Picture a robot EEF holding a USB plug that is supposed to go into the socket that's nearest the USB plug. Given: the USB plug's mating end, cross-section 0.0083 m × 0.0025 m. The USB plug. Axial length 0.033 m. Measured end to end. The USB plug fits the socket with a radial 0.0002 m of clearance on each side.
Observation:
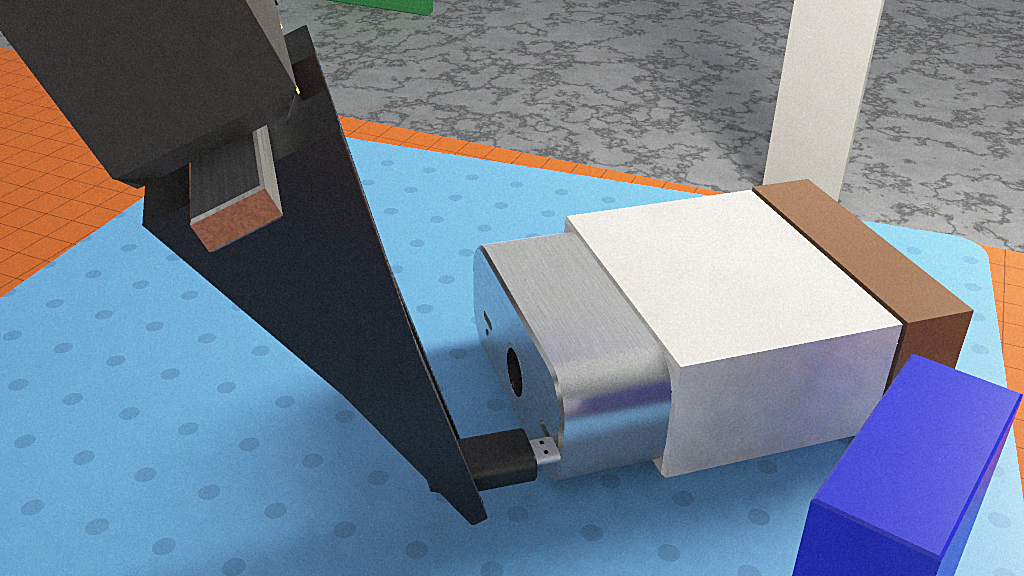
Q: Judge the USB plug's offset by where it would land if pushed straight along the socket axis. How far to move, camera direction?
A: 7 mm away from the camera.
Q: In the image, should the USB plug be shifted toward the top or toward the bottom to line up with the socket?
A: Toward the top
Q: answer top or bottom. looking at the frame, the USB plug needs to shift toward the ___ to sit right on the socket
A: top
